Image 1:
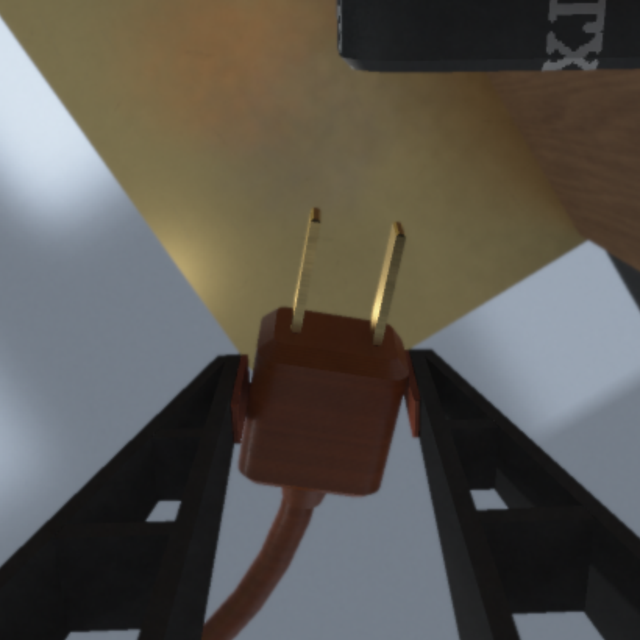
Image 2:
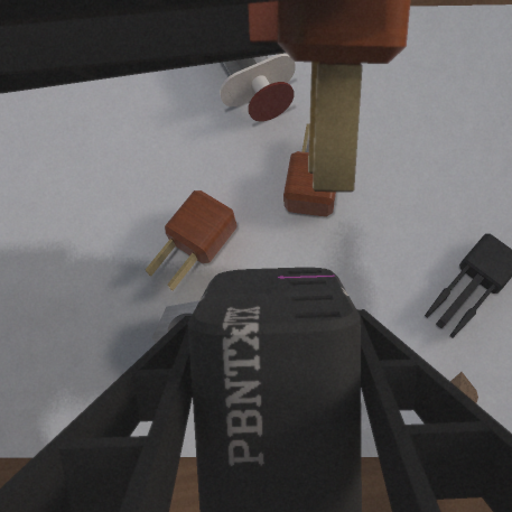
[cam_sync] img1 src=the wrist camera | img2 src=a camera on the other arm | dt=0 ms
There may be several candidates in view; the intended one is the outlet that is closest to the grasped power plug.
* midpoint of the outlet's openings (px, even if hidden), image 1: (425, 57)
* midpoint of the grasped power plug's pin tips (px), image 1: (358, 220)
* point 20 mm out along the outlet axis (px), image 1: (422, 200)
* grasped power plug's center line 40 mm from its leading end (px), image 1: (313, 443)
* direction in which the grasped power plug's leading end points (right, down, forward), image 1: [0.19, -0.90, -0.38]
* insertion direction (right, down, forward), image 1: [-0.01, -0.94, -0.35]
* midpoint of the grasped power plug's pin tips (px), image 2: (329, 181)
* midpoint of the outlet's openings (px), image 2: (314, 306)
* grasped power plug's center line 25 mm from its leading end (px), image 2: (337, 15)
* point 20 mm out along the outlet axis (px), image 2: (311, 199)
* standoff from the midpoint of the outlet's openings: 23.4 mm
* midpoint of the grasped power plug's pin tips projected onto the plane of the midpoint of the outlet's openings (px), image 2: (331, 318)
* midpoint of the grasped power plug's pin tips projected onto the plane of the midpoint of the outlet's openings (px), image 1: (356, 57)
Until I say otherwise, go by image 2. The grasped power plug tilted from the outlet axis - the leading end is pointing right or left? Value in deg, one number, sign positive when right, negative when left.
-3
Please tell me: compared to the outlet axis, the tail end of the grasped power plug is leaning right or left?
right
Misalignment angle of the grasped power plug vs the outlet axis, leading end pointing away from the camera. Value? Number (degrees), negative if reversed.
11
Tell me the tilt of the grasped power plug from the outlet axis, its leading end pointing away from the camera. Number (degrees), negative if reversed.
11
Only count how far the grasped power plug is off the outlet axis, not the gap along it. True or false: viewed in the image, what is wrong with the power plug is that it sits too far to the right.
True
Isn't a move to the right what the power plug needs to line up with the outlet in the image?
No
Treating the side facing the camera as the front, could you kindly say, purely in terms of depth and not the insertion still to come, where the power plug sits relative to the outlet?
In front of it
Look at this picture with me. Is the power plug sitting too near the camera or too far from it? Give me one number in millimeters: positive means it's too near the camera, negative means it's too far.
+9.1 mm
